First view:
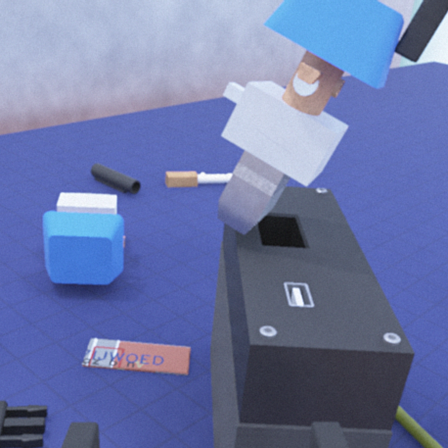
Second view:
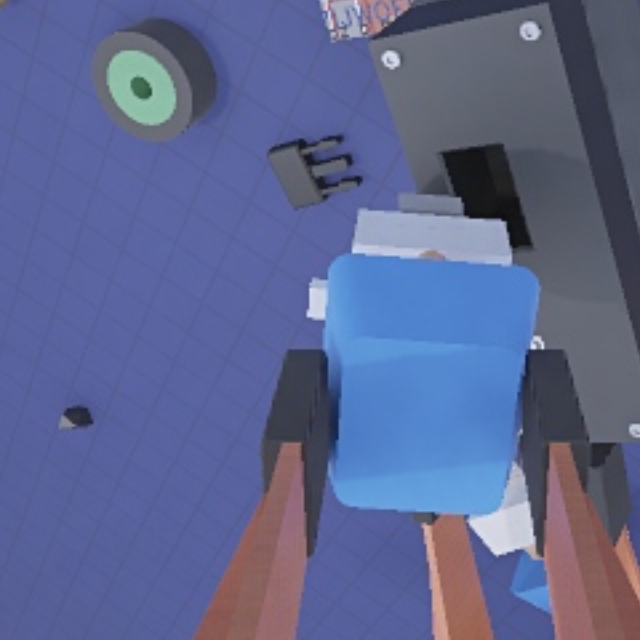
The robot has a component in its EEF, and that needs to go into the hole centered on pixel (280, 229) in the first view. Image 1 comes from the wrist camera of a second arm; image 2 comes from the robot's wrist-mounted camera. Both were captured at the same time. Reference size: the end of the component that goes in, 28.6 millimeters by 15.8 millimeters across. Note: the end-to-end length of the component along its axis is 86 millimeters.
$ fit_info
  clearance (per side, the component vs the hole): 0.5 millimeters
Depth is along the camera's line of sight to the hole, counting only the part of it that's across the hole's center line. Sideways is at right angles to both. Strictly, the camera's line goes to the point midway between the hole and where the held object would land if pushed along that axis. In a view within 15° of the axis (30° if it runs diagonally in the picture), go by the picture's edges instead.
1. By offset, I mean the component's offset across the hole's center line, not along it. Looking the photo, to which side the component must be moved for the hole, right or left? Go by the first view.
Right
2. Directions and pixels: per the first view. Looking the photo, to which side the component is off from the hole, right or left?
Left
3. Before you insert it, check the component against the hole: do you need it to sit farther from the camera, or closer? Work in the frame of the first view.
Farther
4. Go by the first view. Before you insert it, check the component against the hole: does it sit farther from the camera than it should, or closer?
Closer
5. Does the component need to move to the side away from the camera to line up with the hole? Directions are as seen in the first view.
Yes
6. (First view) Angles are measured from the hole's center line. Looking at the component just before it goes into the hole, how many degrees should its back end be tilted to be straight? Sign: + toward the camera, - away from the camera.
+5.2°
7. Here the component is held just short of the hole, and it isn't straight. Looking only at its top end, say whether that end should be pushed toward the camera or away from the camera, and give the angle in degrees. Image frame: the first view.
Toward the camera, 5.2°
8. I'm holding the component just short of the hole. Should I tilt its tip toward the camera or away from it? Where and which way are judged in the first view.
Away from the camera.
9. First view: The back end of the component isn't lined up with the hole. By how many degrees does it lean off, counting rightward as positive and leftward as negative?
+21.1°
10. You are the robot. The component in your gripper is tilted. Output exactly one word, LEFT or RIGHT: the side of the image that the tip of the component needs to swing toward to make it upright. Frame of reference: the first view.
RIGHT
